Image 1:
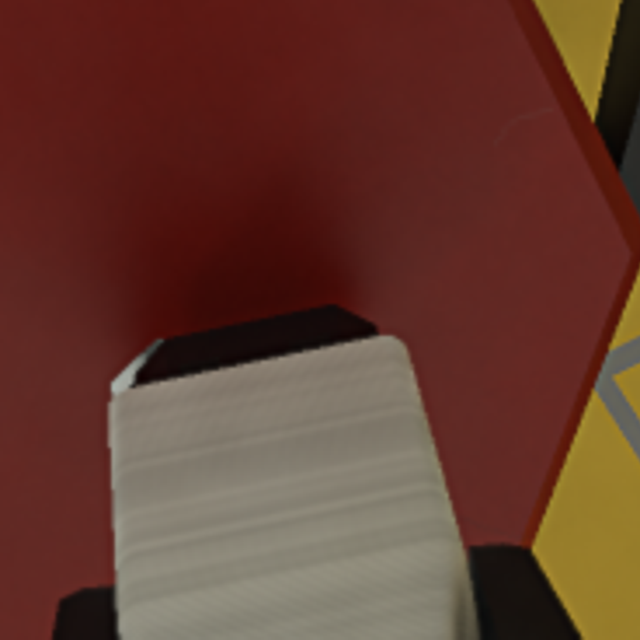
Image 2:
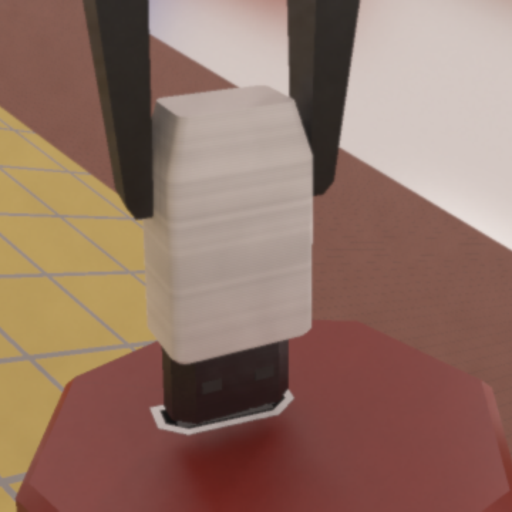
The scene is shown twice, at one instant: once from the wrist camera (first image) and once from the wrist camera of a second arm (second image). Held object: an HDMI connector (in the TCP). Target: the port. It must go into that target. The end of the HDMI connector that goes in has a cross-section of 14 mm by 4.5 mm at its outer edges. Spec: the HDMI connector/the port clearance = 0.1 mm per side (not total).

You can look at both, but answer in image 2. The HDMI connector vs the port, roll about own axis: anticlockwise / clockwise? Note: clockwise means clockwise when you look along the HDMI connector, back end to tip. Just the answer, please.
anticlockwise
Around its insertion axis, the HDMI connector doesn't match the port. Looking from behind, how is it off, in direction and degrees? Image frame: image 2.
Counter-clockwise by 7°
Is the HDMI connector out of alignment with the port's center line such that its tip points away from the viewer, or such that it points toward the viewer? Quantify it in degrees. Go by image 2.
0 degrees
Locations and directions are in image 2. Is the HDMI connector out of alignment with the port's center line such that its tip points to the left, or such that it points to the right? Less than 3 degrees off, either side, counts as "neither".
neither
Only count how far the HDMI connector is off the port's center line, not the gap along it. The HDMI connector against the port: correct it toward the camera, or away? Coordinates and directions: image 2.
away
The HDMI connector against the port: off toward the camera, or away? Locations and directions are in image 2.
toward the camera
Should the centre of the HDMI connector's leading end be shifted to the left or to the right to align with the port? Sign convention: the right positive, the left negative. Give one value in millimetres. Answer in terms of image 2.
-0.6
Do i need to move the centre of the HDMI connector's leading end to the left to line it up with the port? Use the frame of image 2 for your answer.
yes
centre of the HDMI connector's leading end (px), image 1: (256, 354)
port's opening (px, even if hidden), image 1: (251, 381)
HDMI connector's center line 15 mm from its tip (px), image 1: (279, 498)
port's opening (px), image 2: (225, 408)
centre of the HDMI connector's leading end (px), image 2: (230, 403)
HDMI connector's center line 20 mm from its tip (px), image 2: (227, 236)
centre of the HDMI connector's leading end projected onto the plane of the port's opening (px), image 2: (231, 423)
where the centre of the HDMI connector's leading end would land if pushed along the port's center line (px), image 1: (251, 333)
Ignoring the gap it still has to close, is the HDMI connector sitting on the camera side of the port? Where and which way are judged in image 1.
Yes
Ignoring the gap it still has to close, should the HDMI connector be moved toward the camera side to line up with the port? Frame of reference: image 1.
No
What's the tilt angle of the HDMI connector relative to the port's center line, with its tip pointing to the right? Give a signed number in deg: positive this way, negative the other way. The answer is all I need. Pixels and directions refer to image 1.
1
